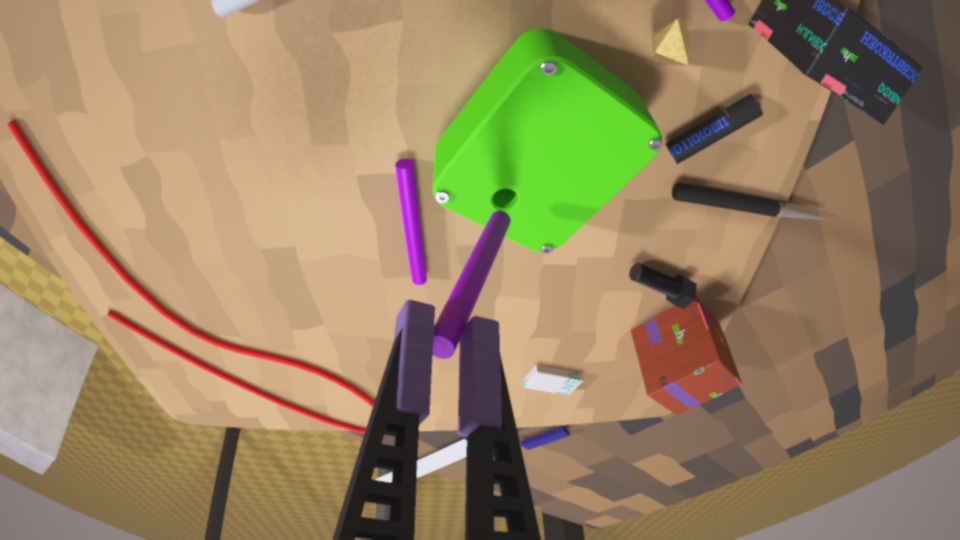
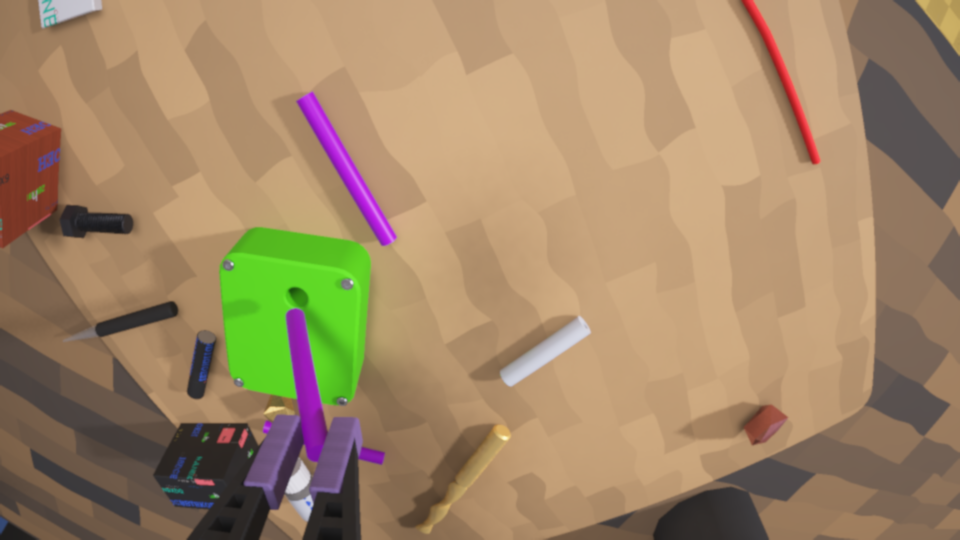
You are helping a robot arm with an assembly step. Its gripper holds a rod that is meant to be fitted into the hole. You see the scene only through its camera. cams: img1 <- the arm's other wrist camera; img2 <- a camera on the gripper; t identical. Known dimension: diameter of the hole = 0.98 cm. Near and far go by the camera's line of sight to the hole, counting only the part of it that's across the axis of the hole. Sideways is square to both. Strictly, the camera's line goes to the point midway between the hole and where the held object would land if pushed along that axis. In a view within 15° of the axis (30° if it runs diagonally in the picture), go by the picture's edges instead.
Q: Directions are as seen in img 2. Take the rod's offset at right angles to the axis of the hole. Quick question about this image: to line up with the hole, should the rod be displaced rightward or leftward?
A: It should be displaced leftward.

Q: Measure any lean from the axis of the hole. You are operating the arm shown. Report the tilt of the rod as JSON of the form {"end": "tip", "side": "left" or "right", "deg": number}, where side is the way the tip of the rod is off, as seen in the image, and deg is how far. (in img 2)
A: {"end": "tip", "side": "left", "deg": 19.4}

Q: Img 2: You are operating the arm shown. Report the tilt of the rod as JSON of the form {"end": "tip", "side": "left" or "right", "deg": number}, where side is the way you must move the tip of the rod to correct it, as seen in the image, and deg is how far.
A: {"end": "tip", "side": "right", "deg": 19.4}

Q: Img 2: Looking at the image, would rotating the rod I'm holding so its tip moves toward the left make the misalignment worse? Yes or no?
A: Yes
